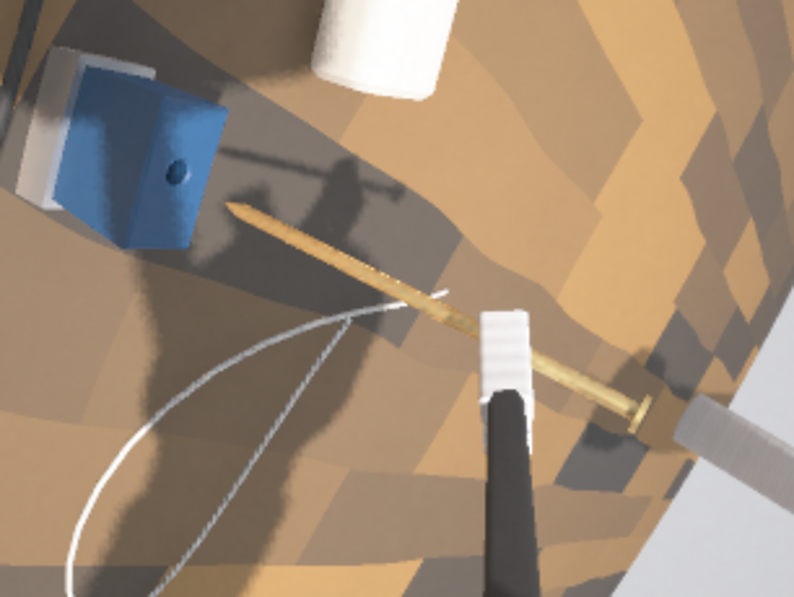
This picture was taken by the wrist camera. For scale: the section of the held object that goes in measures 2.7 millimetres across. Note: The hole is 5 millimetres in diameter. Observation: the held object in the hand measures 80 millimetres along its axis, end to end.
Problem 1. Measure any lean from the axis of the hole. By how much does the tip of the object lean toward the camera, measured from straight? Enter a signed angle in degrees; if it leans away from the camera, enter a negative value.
8°

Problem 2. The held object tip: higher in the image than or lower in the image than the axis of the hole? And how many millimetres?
Lower, 0.7 mm

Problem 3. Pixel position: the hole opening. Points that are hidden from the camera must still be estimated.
[178, 173]

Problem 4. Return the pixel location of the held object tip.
[224, 202]

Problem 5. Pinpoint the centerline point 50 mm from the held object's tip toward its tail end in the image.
[464, 323]

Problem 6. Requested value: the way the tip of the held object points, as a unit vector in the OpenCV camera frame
[-0.86, -0.45, 0.24]

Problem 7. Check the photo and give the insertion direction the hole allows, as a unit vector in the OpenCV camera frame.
[-0.81, -0.44, 0.37]

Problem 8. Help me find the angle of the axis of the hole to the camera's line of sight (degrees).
41°

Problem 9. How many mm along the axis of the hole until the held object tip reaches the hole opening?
15.5 mm

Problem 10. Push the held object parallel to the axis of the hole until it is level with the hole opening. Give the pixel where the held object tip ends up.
[175, 176]
